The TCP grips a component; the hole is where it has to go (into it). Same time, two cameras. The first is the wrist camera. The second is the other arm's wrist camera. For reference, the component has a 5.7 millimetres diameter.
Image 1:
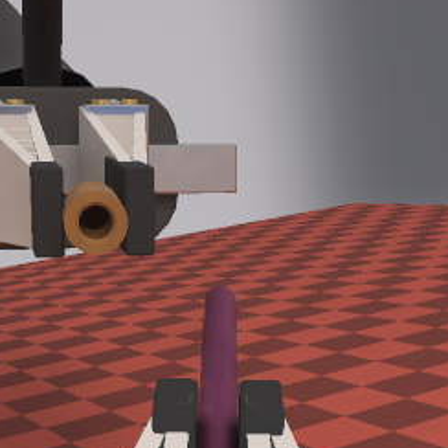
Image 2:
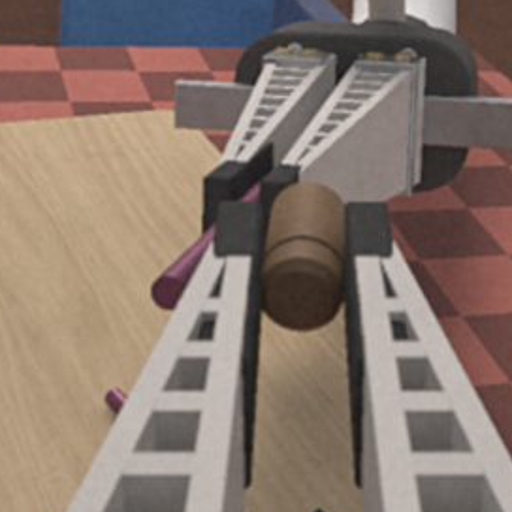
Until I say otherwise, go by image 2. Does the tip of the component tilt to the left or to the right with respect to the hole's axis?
left
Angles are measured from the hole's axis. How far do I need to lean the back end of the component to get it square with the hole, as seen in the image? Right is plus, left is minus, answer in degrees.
-11°
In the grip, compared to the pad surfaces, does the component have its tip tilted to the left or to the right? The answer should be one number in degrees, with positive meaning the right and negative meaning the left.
0
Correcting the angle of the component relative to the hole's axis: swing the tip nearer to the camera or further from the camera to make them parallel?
further
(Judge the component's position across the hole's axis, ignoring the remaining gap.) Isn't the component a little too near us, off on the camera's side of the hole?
No
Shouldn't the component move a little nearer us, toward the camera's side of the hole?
Yes
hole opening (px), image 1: (96, 222)
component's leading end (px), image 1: (220, 301)
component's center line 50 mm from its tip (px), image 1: (217, 436)
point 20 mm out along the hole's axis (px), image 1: (100, 237)
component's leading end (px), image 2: (167, 293)
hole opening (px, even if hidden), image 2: (309, 216)
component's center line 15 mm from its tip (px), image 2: (196, 264)
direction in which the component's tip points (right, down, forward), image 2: [-0.20, 0.19, -0.96]
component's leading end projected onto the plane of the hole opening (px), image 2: (166, 295)
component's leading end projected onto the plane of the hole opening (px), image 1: (219, 300)
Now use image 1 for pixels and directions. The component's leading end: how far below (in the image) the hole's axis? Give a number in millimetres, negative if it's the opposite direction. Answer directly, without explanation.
14.2
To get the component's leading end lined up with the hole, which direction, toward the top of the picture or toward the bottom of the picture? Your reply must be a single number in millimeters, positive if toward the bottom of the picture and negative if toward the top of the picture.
-14.2
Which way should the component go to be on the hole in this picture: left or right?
left
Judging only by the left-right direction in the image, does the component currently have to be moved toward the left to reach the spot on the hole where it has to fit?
Yes
